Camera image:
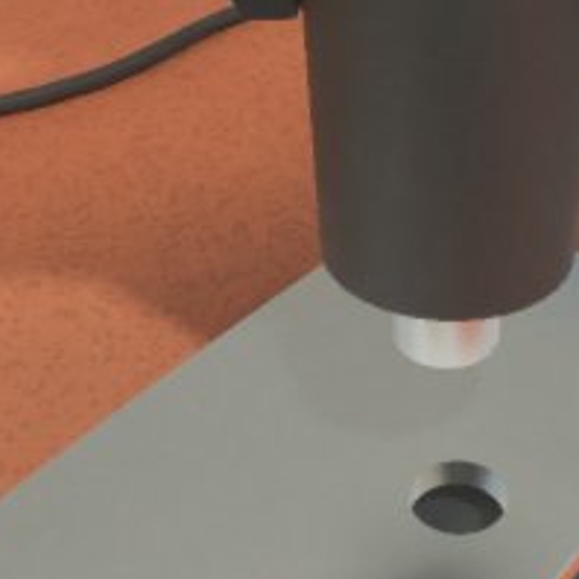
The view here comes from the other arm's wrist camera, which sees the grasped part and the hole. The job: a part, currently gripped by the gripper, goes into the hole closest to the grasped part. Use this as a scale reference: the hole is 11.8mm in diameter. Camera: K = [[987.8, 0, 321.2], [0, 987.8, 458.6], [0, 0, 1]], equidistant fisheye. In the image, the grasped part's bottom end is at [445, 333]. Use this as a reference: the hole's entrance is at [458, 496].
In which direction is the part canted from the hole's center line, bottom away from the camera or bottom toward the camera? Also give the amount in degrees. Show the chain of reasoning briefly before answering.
Bottom at [445, 333]
30 mm back along its center line: [450, 68]
If it were straight, that would be at [446, 63]
The difference has a component of 4.5 px toward the camera
At about 4.39 px/mm, that's 4.5 / 4.39 = 1.0 mm
Its rear end leans asin(1.0 / 30) = 2° that way, so its bottom points away from the camera
=> 2 degrees away

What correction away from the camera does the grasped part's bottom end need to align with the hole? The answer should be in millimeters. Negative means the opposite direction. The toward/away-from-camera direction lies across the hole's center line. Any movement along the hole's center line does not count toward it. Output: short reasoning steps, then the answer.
Bottom at [445, 333], hole at [458, 496]
Gap along the axis ≈ 22.8 mm
Pushed straight in, it lands at [441, 484]
Its miss has a component of 11.6 px away from the camera
Scale that way ≈ 6.18 px/mm
Offset = 11.6 / 6.18 = 1.9 mm
=> -1.9

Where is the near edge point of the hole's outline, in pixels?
[457, 534]

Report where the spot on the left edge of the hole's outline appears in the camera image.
[408, 494]

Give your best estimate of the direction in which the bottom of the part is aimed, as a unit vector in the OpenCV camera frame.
[0.06, 0.68, 0.73]

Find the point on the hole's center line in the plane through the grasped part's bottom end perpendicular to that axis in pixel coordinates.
[464, 345]
